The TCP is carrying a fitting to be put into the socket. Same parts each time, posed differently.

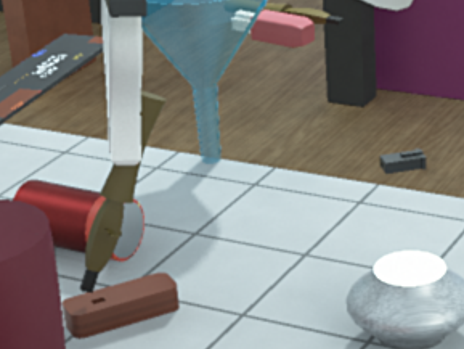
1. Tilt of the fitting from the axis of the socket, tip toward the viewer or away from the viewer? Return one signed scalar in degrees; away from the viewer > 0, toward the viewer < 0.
-9
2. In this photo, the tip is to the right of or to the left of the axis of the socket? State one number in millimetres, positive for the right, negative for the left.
-3.9
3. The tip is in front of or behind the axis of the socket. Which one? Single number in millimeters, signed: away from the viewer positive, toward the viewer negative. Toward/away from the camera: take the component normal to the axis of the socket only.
-0.6
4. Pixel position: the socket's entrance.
[98, 300]
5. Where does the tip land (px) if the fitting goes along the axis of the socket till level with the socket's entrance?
[87, 302]

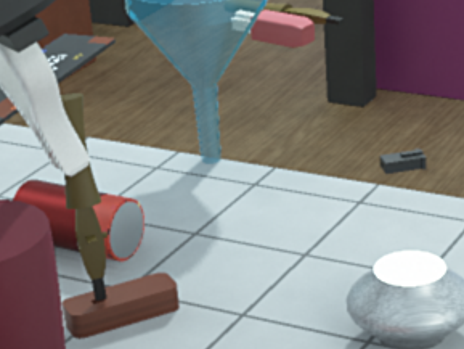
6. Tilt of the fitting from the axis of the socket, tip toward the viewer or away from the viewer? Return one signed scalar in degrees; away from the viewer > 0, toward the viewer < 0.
-8
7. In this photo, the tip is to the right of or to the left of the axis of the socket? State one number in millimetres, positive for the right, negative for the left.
1.1
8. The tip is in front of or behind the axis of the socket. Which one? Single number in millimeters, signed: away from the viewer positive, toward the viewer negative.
-1.8
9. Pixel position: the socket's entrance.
[98, 300]
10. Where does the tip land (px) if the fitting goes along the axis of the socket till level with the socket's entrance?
[101, 302]

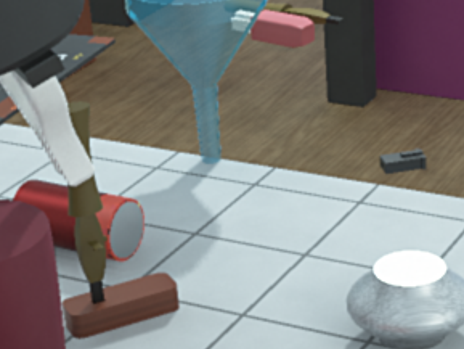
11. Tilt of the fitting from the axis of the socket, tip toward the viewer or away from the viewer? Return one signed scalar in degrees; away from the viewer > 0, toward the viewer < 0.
0
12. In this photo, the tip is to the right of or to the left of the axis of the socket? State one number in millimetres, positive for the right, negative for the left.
0.0
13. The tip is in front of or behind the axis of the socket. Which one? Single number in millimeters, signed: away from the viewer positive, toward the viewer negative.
0.0
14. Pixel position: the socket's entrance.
[98, 300]
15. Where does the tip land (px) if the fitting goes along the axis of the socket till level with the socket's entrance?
[98, 300]

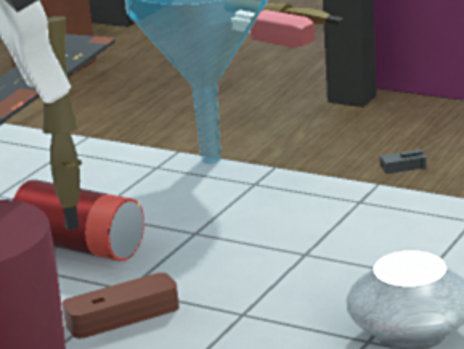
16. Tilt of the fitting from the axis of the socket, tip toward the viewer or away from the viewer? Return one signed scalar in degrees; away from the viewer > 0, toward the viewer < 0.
-8
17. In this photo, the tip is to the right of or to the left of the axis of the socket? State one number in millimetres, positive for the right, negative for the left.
-5.7
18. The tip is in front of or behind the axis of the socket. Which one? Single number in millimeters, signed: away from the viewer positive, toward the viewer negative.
8.8
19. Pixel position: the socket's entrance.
[98, 300]
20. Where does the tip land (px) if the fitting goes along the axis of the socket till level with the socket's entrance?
[81, 291]

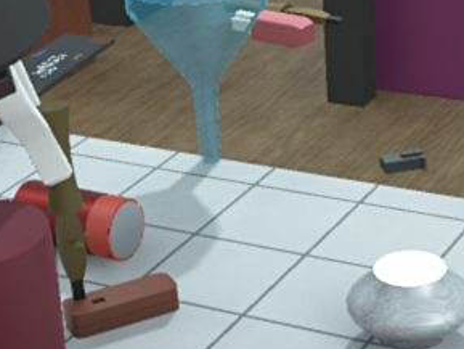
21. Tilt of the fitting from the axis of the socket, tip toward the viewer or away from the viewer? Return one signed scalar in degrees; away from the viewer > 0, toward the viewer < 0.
0
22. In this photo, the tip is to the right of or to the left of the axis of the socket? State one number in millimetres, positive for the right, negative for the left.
-6.8
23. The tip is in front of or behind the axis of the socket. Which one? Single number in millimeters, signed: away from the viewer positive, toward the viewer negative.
3.4
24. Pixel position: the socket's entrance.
[98, 300]
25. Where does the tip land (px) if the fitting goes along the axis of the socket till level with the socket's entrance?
[79, 299]

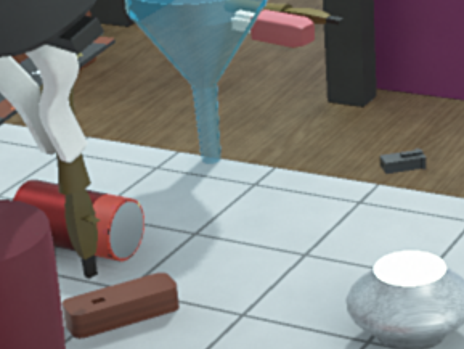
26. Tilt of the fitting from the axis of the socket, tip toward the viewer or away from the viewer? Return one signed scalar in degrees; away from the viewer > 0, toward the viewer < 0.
2
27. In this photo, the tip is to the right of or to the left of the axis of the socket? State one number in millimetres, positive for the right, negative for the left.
-1.3
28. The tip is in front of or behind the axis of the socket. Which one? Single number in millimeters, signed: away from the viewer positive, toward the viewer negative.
3.5
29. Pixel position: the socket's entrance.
[98, 300]
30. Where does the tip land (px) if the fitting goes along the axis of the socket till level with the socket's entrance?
[94, 296]

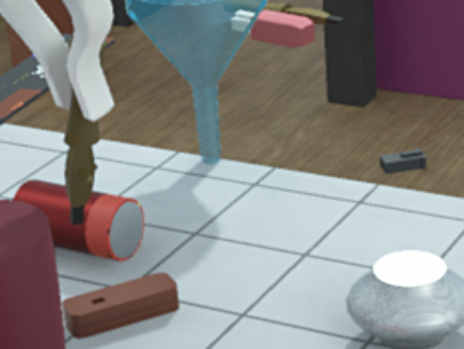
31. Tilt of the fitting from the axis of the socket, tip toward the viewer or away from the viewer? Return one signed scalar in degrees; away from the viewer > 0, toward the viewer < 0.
14
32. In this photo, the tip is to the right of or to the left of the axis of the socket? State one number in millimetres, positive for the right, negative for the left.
-3.8
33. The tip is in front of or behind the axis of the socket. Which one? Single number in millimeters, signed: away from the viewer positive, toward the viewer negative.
6.0
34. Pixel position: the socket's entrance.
[98, 300]
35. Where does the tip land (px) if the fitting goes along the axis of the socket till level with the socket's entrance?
[87, 294]

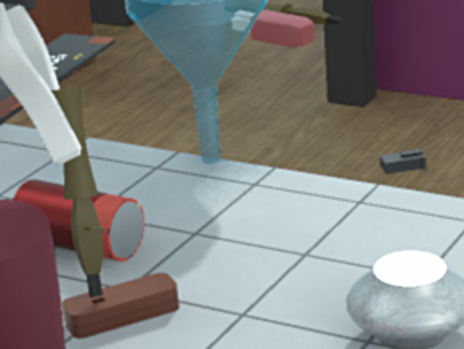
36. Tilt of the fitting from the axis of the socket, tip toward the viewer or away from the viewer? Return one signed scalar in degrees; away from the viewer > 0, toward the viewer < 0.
-20
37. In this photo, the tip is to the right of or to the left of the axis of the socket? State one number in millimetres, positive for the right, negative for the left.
-0.5
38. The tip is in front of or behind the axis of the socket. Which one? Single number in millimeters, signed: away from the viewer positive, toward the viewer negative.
-1.5
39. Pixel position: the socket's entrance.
[98, 300]
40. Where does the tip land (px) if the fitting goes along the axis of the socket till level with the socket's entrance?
[97, 302]
